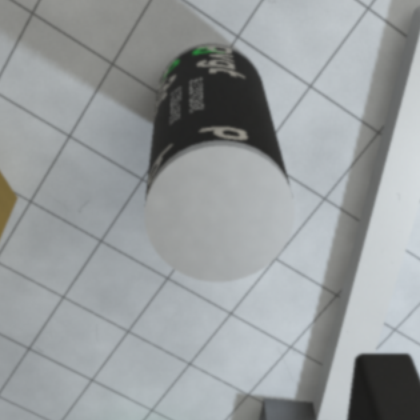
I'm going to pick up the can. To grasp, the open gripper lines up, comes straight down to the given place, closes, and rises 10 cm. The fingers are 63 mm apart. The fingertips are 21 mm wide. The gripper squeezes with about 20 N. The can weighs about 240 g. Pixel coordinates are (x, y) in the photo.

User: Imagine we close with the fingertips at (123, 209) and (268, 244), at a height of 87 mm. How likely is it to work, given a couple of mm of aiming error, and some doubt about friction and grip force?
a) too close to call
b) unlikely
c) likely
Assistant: b
